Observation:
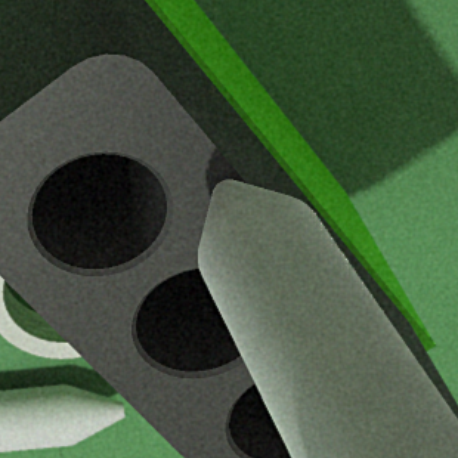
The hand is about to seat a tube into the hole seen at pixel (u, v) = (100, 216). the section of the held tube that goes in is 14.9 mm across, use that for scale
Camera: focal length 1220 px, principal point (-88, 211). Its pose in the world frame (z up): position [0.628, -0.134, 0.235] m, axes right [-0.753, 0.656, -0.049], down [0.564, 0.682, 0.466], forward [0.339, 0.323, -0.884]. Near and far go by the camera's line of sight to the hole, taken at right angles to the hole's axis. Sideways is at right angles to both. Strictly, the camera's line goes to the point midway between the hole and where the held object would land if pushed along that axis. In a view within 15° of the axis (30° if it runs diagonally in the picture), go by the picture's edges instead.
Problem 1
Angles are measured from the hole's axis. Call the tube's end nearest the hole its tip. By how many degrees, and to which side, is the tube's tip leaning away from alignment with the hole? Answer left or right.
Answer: 4 degrees, left

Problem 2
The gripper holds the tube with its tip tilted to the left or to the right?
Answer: The tip is tilted to the left.

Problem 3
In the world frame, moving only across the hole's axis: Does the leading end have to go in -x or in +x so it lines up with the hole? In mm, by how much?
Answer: 14.4 mm +x

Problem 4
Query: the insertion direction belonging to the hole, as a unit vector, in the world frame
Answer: [0.00, -0.07, -1.00]

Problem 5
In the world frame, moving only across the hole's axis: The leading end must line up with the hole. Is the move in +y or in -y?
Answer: -y

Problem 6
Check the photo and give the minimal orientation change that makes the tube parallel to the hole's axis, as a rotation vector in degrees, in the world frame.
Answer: [2, 3, 0]

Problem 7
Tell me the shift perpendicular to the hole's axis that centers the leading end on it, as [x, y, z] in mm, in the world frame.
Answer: [14.4, -7.6, 0.6]

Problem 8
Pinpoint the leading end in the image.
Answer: (227, 192)

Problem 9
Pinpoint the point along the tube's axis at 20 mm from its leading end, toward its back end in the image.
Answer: (278, 279)

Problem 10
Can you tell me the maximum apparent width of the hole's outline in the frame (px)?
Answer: 136

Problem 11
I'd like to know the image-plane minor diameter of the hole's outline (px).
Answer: 113

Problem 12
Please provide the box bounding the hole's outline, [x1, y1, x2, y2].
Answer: [32, 156, 167, 271]

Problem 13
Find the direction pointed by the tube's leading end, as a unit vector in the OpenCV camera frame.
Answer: [-0.07, -0.51, 0.86]

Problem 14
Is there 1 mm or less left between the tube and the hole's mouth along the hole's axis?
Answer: Yes

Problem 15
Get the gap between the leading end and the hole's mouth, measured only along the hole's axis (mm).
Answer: 0.3

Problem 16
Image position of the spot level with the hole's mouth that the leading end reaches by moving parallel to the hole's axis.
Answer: (226, 191)

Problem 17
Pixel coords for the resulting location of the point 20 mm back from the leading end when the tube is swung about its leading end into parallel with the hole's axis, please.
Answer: (266, 280)
